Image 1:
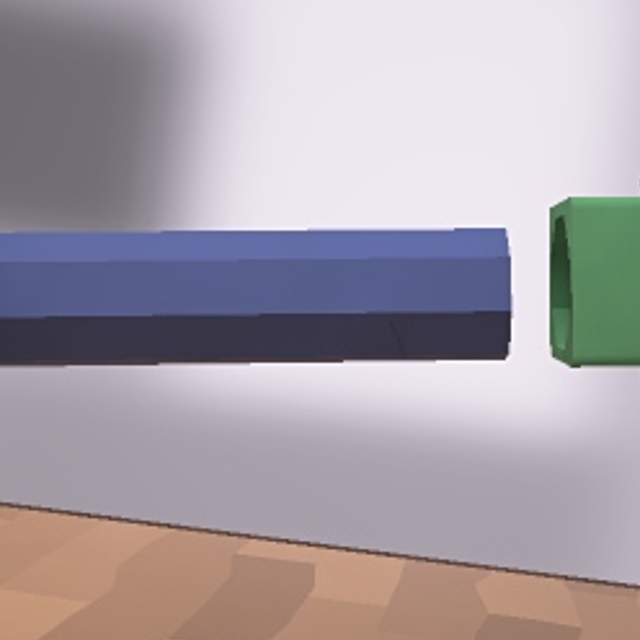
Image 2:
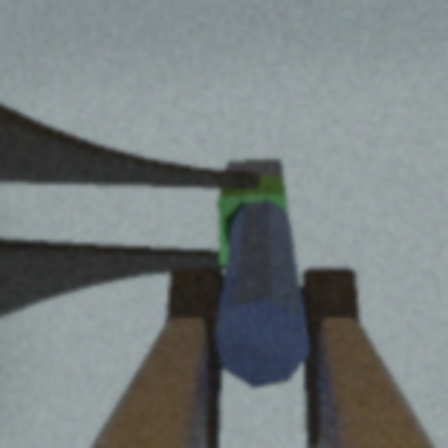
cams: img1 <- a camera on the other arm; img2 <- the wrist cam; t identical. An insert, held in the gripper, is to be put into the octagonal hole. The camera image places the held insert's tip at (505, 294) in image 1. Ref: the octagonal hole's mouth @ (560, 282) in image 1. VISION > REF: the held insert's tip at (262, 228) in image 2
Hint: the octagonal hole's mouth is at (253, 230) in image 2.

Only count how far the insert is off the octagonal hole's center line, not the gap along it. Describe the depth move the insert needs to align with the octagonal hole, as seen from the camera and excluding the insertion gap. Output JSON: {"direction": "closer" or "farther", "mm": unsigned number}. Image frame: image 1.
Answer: {"direction": "closer", "mm": 2.1}
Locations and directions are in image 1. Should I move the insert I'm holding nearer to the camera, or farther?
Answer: I should move it nearer.
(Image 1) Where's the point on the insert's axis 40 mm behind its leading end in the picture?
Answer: (79, 299)
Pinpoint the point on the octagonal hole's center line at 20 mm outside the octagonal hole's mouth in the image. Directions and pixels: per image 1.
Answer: (344, 284)
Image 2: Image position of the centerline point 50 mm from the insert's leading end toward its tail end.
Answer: (262, 286)
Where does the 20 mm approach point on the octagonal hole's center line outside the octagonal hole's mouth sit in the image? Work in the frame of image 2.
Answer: (252, 249)
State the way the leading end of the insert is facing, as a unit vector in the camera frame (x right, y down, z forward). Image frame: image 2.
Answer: [0.00, -0.24, 0.97]
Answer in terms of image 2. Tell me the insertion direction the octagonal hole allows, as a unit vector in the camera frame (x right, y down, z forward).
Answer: [0.00, -0.24, 0.97]
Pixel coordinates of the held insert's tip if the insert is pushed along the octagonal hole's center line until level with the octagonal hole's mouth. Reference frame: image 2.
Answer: (262, 224)
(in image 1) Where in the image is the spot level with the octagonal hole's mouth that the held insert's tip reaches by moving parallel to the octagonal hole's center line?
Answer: (557, 294)
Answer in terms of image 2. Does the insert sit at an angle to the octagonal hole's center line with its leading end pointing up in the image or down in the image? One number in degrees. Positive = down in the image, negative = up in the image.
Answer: 0
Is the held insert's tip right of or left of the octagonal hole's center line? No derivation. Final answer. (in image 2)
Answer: right
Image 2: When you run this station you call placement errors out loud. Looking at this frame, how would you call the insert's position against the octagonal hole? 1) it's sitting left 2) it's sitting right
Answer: 2
